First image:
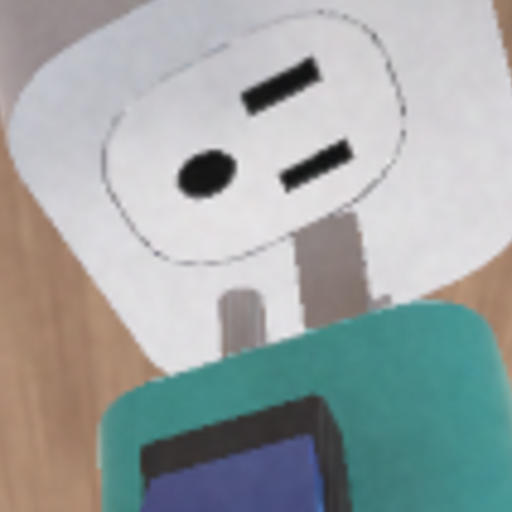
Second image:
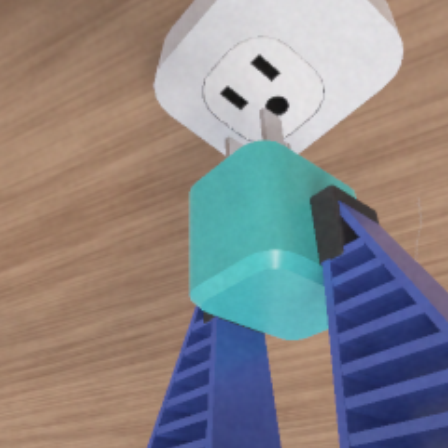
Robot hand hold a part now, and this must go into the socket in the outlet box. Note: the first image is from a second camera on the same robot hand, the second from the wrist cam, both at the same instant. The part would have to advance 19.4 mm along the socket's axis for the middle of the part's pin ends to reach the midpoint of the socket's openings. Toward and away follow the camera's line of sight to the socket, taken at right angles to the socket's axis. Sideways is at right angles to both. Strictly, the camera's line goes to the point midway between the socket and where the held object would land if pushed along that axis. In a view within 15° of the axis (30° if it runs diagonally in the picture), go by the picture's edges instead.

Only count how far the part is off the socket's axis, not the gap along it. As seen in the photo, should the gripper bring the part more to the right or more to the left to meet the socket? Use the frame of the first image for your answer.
It should bring it more to the right.
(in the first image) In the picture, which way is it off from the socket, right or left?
left
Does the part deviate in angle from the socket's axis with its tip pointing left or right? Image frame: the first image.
right
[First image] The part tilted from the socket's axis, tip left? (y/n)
no
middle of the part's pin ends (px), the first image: (294, 281)
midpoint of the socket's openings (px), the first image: (255, 150)
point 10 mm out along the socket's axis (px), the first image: (280, 212)
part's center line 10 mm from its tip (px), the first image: (303, 355)
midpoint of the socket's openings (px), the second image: (262, 94)
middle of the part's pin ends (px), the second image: (266, 137)
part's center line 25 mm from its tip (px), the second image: (274, 213)
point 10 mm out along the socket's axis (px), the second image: (262, 114)
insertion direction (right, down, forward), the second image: [0.09, -0.74, 0.67]
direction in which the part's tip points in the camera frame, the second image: [0.00, -0.84, 0.54]
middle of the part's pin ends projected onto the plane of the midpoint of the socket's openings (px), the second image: (265, 97)
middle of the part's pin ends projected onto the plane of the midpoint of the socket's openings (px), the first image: (244, 155)
